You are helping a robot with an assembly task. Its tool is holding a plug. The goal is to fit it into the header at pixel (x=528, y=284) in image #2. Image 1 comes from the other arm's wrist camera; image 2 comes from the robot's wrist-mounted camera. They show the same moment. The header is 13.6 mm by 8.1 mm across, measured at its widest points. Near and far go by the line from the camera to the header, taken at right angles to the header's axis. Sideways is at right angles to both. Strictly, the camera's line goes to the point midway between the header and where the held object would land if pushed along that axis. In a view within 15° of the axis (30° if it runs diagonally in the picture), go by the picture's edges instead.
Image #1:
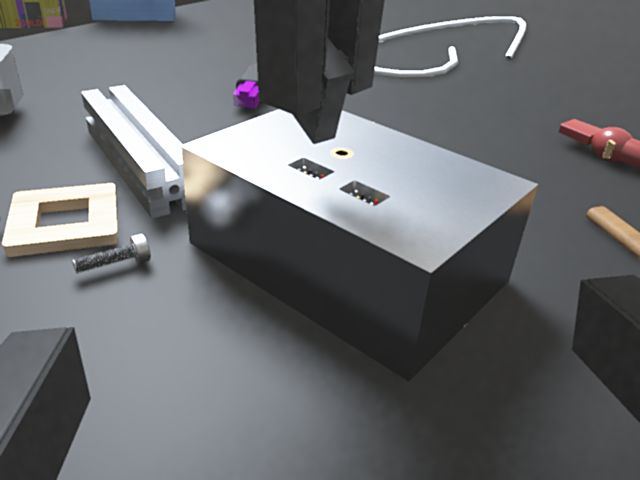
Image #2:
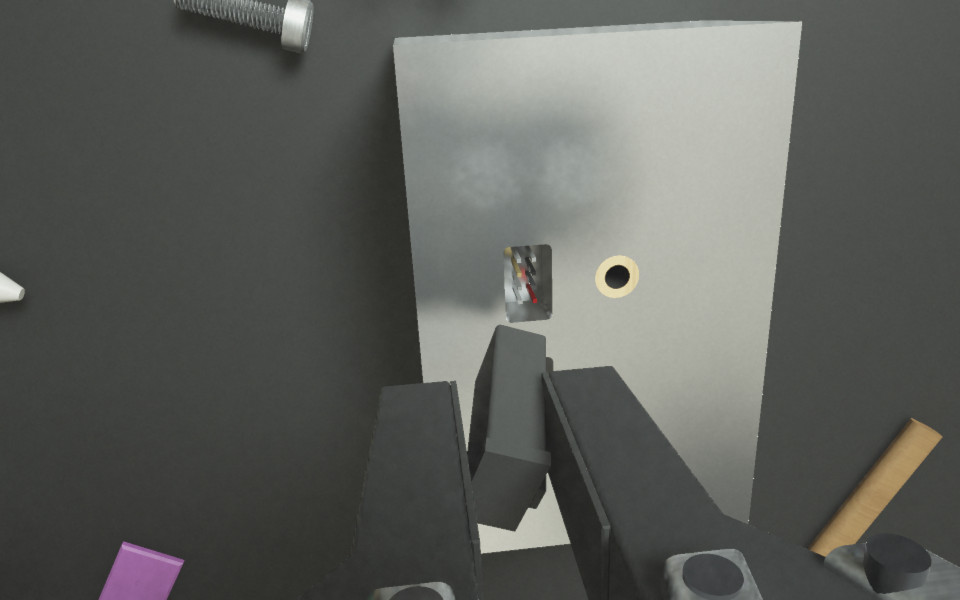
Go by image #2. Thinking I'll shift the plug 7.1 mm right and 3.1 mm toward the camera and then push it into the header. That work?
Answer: Not yet. Swing the plug's back end 16° right and 14° toward the camera, pivoting on its leading end. Turn it 18° counterclockwise, as seen from its back end. Then make that move, and guide it straight in.
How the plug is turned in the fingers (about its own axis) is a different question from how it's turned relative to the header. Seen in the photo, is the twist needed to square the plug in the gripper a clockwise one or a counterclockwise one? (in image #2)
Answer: It's a counterclockwise twist.
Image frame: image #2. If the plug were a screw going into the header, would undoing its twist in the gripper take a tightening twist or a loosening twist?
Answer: It would take a loosening twist of 16 degrees.
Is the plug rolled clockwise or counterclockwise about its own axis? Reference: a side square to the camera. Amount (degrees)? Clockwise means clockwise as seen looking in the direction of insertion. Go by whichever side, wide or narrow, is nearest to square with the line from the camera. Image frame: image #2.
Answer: 14° clockwise
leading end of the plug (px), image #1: (313, 126)
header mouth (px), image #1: (310, 168)
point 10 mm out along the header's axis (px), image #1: (312, 138)
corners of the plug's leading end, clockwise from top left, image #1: (291, 114), (313, 108), (336, 138), (313, 145)
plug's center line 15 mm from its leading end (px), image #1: (321, 84)
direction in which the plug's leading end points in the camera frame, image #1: [-0.16, 0.57, 0.80]
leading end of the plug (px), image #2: (509, 359)
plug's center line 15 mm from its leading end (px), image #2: (504, 438)
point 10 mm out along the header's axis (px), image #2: (538, 306)
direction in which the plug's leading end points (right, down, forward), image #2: [0.08, -0.63, 0.77]
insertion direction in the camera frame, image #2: [-0.10, -0.36, 0.93]
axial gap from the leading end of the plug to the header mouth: 17.2 mm
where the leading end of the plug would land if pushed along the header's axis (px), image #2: (495, 315)
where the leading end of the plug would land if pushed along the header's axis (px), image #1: (310, 180)
